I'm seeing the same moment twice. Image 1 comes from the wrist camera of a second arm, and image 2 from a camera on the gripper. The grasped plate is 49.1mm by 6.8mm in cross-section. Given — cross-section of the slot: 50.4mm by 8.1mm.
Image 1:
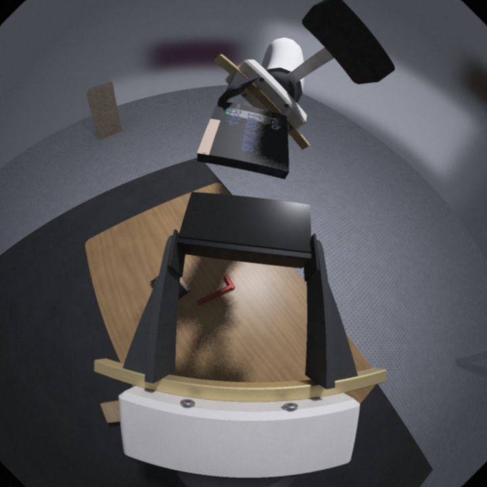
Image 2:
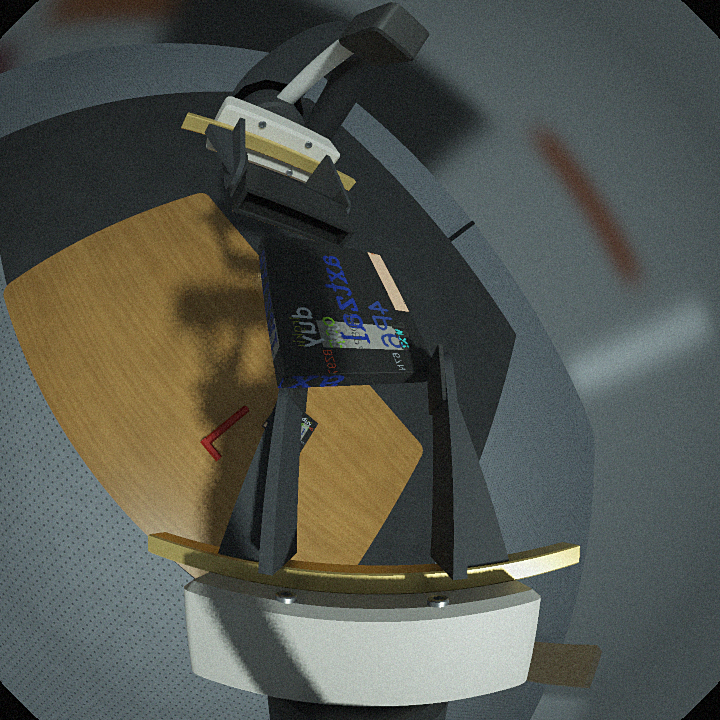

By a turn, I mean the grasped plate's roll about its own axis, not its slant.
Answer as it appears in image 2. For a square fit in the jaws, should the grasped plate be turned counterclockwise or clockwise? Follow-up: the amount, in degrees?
counterclockwise, 28.8°
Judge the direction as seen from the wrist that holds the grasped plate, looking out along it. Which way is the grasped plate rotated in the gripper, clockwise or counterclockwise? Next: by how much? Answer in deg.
clockwise, 28.8°
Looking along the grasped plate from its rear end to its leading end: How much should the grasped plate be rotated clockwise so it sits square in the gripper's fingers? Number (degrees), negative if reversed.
-28.8
